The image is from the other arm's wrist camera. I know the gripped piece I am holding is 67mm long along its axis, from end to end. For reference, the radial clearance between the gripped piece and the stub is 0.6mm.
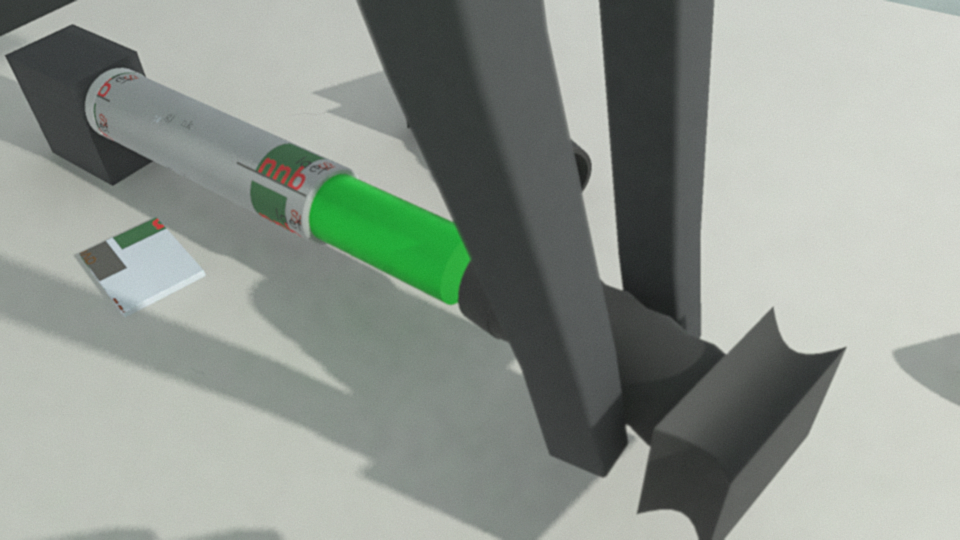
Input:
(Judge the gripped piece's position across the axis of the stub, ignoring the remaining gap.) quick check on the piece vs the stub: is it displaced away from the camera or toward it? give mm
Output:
toward the camera, 13.2 mm
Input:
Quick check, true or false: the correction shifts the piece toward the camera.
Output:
False
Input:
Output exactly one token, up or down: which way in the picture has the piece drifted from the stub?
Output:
up
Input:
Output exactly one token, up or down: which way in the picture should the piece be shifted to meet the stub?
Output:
down
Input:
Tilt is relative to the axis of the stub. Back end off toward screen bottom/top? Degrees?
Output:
Toward screen bottom, 6.8°
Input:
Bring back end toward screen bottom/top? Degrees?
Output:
Toward screen top, 6.8°
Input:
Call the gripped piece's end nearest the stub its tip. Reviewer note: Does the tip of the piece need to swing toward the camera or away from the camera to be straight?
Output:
The tip needs to swing 5.9° toward the camera.
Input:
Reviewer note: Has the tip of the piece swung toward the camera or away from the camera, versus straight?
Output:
The tip has swung 5.9° away from the camera.
